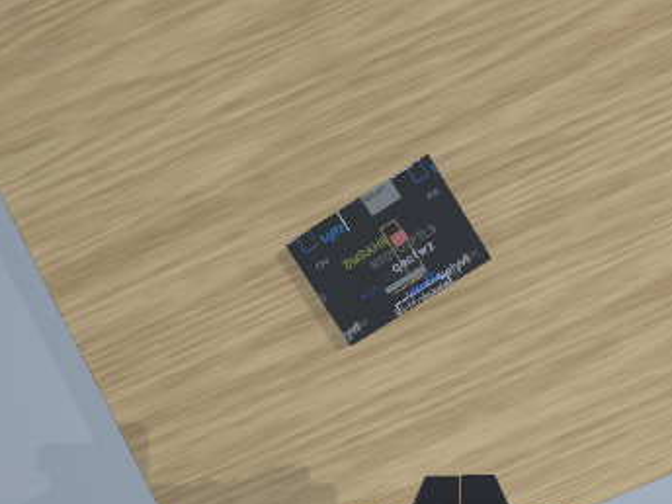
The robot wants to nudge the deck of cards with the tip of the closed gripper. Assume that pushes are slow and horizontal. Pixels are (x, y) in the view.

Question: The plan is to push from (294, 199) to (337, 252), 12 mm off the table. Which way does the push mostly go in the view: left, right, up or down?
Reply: down

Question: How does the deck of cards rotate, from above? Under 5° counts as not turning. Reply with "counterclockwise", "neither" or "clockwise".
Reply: counterclockwise
